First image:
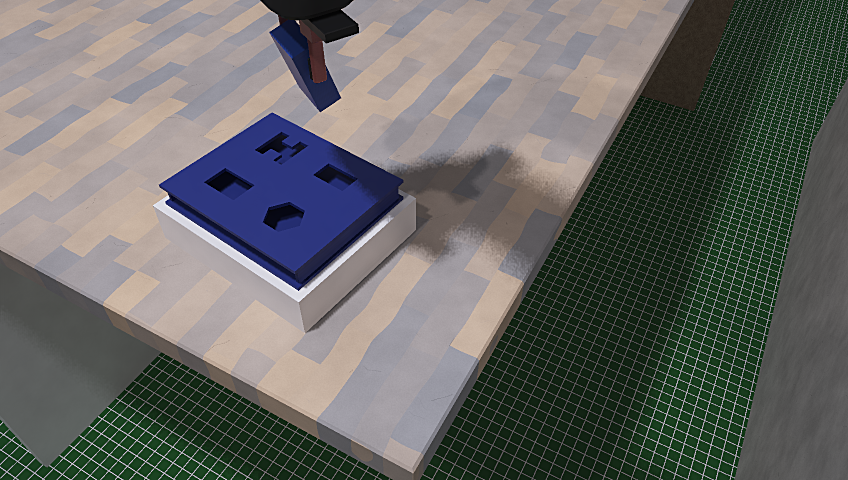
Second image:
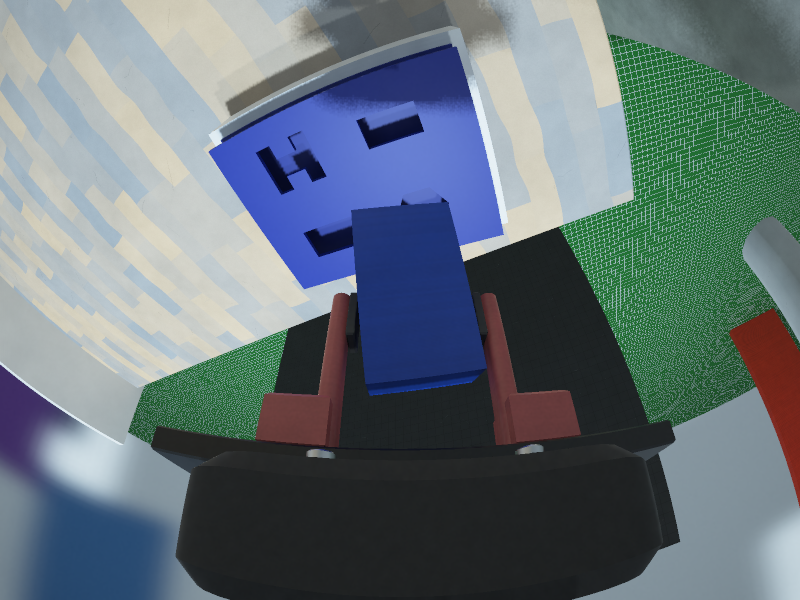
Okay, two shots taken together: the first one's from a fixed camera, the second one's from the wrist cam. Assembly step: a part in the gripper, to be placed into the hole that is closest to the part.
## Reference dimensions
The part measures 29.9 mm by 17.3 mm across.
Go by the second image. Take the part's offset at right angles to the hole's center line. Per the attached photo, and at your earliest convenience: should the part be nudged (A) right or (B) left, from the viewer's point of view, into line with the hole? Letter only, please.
B

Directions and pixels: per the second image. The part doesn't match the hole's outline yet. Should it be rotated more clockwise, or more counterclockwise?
It should be rotated more counterclockwise.

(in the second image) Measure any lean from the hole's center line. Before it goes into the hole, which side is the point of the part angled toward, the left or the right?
It's angled toward the left.

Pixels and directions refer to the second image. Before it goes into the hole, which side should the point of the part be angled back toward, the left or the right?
It should be angled back toward the right.

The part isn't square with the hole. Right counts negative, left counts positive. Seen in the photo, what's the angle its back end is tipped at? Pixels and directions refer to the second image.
-7°

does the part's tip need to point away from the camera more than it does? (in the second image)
yes

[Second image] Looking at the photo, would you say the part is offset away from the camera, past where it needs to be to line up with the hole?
Yes

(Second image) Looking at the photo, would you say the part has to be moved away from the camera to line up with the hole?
No
